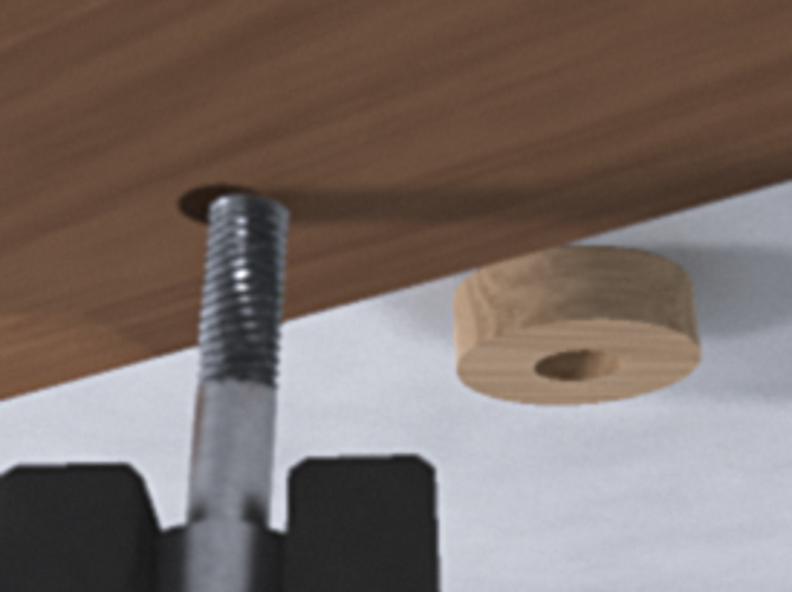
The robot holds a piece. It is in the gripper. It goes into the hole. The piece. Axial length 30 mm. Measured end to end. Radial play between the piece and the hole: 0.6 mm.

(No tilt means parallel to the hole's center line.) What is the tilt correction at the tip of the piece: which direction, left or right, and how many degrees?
Left, 2°
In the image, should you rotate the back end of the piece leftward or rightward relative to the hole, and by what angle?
Rightward, 2°
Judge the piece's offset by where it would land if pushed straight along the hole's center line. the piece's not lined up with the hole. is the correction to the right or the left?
to the left
